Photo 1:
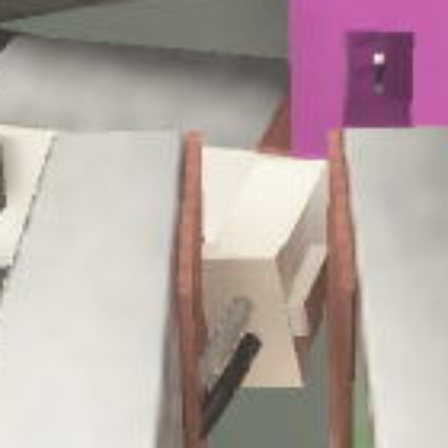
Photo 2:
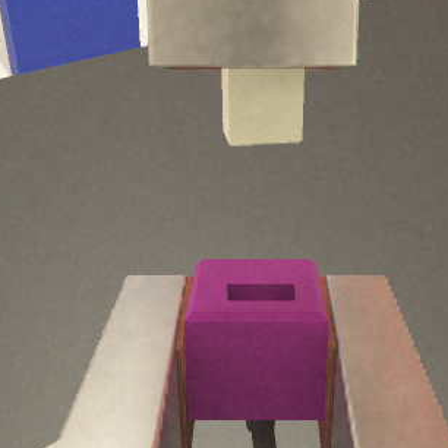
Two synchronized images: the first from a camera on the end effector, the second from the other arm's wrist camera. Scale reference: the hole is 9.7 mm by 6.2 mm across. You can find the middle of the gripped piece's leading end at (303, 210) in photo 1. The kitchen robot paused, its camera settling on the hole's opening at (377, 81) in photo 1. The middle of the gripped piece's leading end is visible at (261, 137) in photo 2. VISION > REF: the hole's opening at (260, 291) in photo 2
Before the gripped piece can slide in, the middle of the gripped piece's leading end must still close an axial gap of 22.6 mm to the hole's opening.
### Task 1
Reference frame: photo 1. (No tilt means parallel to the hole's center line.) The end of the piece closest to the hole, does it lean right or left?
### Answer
It leans right.
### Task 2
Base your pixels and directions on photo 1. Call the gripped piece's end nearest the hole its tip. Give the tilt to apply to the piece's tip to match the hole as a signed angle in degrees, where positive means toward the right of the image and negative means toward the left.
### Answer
-9°
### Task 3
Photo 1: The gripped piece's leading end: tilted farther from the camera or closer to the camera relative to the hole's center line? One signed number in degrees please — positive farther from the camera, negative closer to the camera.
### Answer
-1
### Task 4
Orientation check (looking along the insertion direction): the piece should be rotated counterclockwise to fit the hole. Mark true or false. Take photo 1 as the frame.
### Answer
False
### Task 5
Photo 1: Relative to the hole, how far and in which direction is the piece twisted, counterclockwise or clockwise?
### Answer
It's twisted 10° counterclockwise.
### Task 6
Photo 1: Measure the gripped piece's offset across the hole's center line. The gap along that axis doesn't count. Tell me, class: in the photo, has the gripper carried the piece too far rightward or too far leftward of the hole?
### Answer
It has carried it too far leftward.
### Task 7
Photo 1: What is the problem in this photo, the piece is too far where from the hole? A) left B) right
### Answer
A
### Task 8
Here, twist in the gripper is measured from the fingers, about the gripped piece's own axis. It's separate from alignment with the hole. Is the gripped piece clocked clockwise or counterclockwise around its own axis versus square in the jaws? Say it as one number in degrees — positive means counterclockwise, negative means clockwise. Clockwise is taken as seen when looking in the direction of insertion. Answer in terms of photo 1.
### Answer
10
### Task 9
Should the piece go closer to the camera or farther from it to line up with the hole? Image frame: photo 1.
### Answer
Closer
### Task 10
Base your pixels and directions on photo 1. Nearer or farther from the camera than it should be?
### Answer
farther
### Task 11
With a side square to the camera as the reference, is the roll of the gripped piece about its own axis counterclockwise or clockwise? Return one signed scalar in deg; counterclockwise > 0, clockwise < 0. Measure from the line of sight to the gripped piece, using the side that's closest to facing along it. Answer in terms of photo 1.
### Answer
33
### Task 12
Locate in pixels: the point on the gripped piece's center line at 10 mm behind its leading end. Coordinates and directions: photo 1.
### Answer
(268, 280)
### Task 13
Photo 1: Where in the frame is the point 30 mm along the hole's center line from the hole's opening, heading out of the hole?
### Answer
(352, 265)
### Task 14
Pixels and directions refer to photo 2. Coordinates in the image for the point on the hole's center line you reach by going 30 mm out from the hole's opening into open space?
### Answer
(261, 72)
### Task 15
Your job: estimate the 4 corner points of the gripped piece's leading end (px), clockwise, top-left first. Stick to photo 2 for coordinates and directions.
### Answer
(223, 132), (292, 128), (302, 143), (229, 147)
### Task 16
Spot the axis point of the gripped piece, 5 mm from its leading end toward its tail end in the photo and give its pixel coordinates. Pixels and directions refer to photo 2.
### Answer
(262, 98)
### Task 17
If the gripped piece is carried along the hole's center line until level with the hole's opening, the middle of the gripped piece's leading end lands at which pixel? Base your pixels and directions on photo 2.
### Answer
(261, 303)
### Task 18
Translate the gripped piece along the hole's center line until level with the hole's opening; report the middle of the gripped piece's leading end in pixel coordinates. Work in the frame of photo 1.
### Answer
(328, 79)
